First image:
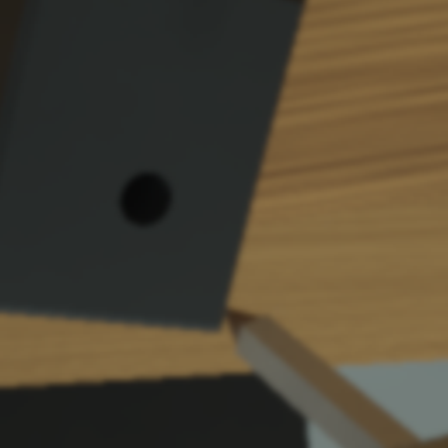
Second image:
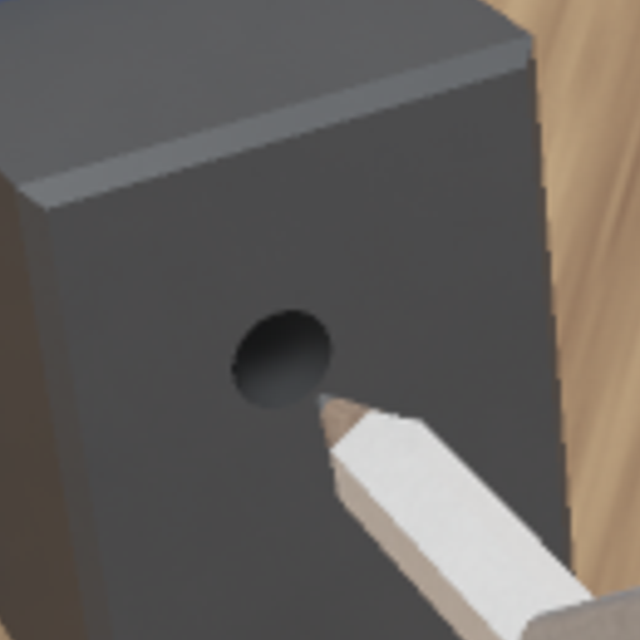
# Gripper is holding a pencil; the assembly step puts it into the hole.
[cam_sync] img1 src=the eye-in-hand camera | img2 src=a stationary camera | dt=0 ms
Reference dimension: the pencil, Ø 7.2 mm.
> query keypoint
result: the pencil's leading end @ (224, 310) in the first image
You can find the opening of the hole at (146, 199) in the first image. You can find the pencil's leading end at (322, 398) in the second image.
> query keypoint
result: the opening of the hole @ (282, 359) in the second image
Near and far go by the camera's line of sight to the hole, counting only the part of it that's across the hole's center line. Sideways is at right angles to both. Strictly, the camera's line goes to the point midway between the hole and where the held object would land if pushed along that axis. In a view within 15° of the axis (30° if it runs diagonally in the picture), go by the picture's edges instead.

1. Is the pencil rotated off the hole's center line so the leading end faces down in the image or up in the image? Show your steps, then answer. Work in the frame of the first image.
Leading end at (224, 310)
30 mm back along its center line: (344, 412)
If it were straight, that would be at (336, 397)
The difference has a component of 17.3 px down in the image
At about 7.93 px/mm, that's 17.3 / 7.93 = 2.2 mm
Its rear end leans asin(2.2 / 30) = 4° that way, so its leading end points up in the image
Answer: up
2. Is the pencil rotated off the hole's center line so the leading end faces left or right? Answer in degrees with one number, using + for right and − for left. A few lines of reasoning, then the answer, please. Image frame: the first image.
Leading end at (224, 310)
30 mm back along its center line: (344, 412)
If it were straight, that would be at (336, 397)
The difference has a component of 7.8 px right
At about 8.11 px/mm, that's 7.8 / 8.11 = 1.0 mm
Its rear end leans asin(1.0 / 30) = 2° that way, so its leading end points left
Answer: -2
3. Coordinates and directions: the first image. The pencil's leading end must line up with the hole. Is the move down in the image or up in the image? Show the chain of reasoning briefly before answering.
Leading end at (224, 310), hole at (146, 199)
Gap along the axis ≈ 21.1 mm
Pushed straight in, it lands at (167, 264)
Its miss has a component of 68.4 px down in the image
Scale that way ≈ 6.5 px/mm
Offset = 68.4 / 6.5 = 10.5 mm
Answer: up
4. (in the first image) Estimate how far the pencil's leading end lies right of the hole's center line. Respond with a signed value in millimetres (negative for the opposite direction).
+2.3
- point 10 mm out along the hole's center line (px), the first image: (171, 216)
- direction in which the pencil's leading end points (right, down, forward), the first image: [-0.58, -0.43, 0.69]
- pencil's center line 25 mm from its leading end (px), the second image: (478, 565)
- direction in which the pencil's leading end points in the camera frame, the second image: [-0.25, -0.33, 0.91]
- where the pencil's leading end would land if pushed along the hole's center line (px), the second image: (199, 274)
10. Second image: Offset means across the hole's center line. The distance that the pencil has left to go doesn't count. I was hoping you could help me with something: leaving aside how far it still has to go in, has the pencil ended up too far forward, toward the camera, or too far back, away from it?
forward
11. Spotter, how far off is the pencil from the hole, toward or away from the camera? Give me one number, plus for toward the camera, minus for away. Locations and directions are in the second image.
+10.8 mm
